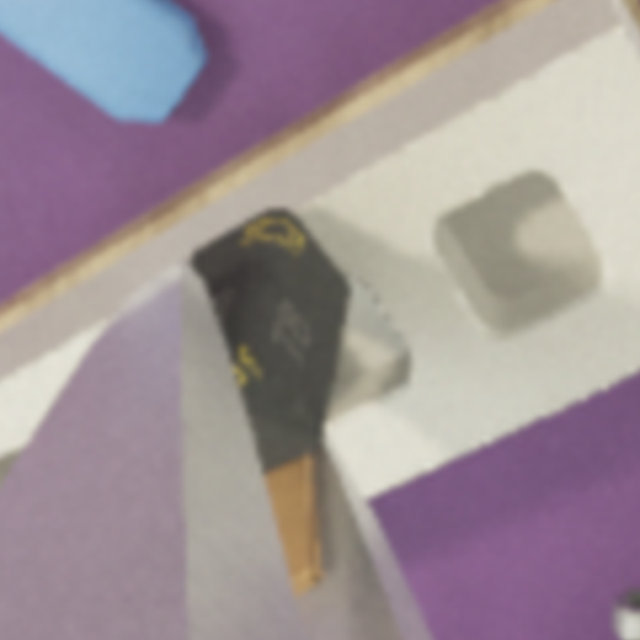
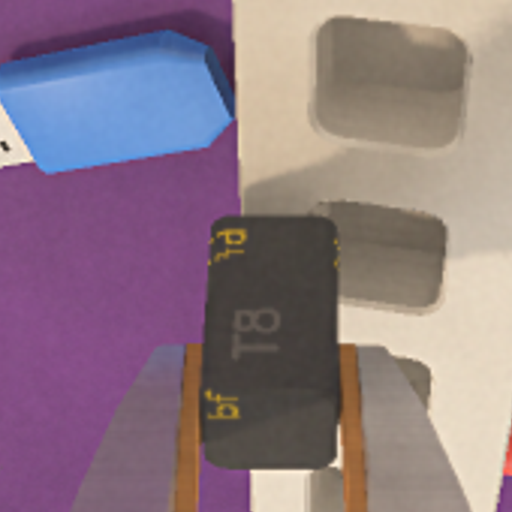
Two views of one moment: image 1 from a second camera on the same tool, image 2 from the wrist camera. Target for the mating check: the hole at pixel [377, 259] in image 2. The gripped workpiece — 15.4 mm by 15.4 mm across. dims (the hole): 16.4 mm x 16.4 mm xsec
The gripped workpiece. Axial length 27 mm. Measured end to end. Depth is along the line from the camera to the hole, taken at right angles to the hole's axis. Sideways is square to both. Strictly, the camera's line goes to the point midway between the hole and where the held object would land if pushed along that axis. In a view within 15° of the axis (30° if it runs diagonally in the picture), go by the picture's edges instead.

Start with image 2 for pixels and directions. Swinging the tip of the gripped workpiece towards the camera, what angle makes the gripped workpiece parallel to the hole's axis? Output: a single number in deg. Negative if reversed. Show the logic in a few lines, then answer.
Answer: If it were straight, the gripped workpiece would be seen about 45° from end-on
It's seen about 47° from end-on
Its tail end leans 47 - 45 = 2° further from the camera, so its tip points nearer to the camera
Final answer: -2

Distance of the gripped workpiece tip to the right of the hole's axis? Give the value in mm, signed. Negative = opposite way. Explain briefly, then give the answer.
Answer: Tip at [275, 255], hole at [377, 259]
Gap along the axis ≈ 1.9 mm
Pushed straight in, it lands at [278, 245]
Its miss has a component of 98.8 px to the left
Scale that way ≈ 8.06 px/mm
Offset = 98.8 / 8.06 = 12.3 mm
Final answer: -12.3

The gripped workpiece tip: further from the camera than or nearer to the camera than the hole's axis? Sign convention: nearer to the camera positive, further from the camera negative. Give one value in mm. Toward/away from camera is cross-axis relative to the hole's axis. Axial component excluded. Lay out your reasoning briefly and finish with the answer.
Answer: Image 2: tip at [275, 255], hole at [377, 259]
Image 1: tip at [270, 275], hole at [331, 353]
Let g be the gap along the axis, d the offset away from image 2's camera, and s the offset to the right in image 2
s ≈ -12.3 mm
In image 2 it looks 2.6 mm out along the axis: 0.7 g + 0.71 d + 0.04 s = 2.6
In image 1 it looks -10.0 mm across the axis (right is positive): -0.74 d + 0.67 s = -10.0
Solving: g = 2.0 mm, d = 2.4 mm
Final answer: -2.4

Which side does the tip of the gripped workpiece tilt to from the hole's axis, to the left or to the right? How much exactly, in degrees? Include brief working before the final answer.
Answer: Tip at [275, 255]
20 mm back along its center line: [270, 383]
If it were straight, that would be at [237, 374]
The difference has a component of 34.2 px to the right
At about 8.66 px/mm, that's 34.2 / 8.66 = 3.9 mm
Its tail end leans asin(3.9 / 20) = 11° that way, so its tip points to the left
Final answer: left, 11°
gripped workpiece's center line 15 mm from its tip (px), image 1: [248, 351]
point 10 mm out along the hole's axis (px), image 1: [315, 390]
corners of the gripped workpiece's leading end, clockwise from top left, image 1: [185, 257], [283, 201], [355, 293], [258, 343]
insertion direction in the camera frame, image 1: [0.26, -0.41, 0.88]
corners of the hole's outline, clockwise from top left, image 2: [312, 200], [448, 219], [438, 315], [311, 296]
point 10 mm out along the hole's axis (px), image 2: [363, 316]
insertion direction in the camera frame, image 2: [0.22, -0.74, 0.64]
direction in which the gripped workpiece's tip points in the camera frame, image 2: [0.03, -0.80, 0.60]
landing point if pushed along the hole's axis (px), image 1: [273, 269]
